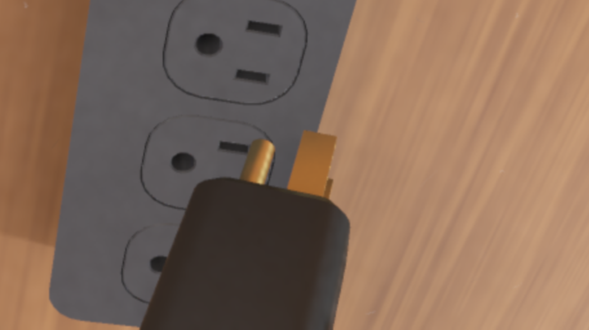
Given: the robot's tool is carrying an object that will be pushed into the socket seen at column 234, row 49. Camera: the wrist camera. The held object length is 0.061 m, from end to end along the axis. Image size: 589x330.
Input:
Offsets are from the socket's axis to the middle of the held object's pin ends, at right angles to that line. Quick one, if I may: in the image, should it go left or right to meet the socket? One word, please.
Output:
left
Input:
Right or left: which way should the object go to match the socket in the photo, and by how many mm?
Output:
Left, 11 mm
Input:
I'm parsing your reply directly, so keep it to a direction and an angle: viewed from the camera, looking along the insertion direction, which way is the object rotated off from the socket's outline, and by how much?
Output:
counterclockwise 11°
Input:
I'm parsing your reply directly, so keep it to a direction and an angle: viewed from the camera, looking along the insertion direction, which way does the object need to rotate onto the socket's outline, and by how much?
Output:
clockwise 11°
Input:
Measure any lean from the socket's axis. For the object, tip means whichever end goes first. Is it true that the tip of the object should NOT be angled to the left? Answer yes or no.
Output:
no
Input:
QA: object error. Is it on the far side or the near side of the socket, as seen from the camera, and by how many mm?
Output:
Far side, 6 mm
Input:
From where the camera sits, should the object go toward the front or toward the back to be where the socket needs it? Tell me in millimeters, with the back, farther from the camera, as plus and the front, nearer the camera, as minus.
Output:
-6 mm
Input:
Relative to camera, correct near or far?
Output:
Near
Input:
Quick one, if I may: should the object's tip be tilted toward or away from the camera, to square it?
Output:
Away
